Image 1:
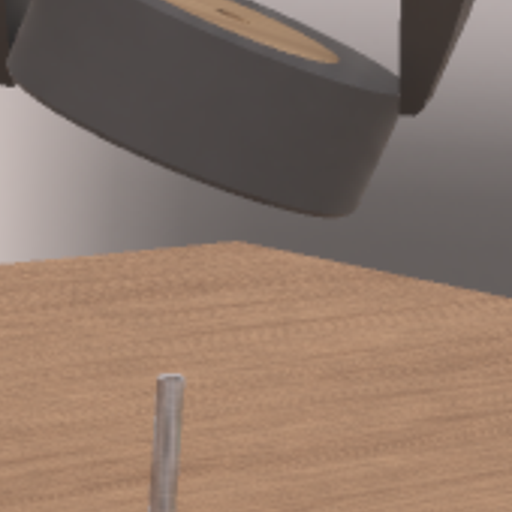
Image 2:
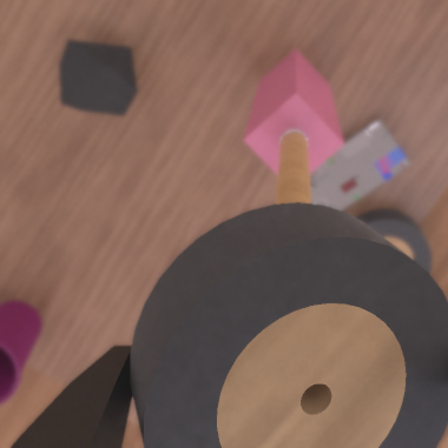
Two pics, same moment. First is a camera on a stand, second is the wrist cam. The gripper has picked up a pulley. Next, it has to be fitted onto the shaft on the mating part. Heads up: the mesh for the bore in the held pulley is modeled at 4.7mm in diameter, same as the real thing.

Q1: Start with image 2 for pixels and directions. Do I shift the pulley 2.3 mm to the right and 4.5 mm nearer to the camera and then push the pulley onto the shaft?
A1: Not yet. That move goes the wrong way. Swing the pulley's rear end 20° to the left and 3° further from the camera, pivoting on its leading end. Shift the pulley 2.3 mm to the right and 4.5 mm further from the camera. Then guide it straight on.
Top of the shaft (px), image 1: [171, 374]
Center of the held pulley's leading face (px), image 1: [179, 139]
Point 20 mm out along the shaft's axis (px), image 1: [182, 216]
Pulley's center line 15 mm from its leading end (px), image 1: [228, 26]
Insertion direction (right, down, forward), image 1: [-0.03, 0.95, 0.30]
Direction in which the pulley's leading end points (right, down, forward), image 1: [-0.36, 0.86, 0.36]
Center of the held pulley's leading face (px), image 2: [279, 342]
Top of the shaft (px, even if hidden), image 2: [293, 283]
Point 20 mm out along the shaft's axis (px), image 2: [293, 337]
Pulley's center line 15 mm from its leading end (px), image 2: [312, 393]
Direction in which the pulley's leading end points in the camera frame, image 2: [-0.36, -0.16, 0.92]
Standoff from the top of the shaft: 28.8 mm
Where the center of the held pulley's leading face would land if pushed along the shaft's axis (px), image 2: [282, 262]
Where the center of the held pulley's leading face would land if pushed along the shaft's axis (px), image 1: [163, 366]
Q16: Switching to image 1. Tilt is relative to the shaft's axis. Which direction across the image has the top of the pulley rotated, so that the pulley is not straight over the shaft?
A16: Right
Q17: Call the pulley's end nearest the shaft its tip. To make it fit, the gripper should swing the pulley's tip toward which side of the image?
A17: Right
